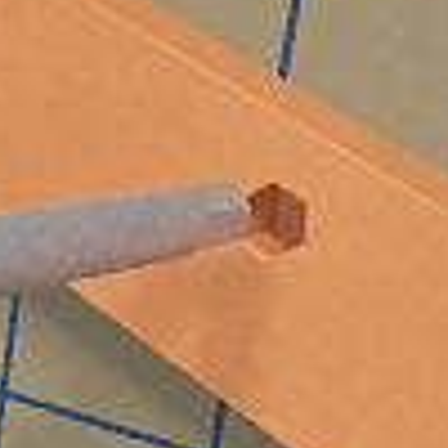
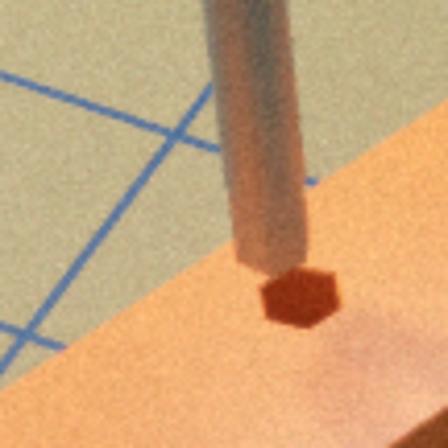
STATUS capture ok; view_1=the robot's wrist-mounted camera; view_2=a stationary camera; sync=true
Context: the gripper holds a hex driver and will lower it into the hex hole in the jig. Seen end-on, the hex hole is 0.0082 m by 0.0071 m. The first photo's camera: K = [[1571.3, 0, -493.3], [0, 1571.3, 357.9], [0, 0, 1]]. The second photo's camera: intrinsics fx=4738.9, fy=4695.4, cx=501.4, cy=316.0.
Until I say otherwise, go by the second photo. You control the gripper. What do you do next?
Roll the hex driver 14° counterclockwise, as seen from its rear end. Shift the hex driver 2.1 mm right and 0.8 mm to the far side. Then push it straight in.
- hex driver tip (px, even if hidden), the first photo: (220, 213)
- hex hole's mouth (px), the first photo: (270, 221)
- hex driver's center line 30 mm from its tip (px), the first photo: (56, 244)
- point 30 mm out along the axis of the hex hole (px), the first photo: (117, 252)
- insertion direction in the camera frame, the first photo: [0.78, -0.15, 0.60]
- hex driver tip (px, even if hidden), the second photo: (273, 250)
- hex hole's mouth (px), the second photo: (301, 296)
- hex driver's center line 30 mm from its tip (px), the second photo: (247, 25)
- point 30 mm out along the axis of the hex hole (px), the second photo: (276, 76)
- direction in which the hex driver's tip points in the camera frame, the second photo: [0.04, 0.66, 0.75]
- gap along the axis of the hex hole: 7.7 mm
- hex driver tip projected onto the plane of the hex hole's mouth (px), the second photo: (280, 305)
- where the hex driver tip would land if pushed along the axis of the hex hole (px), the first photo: (256, 207)
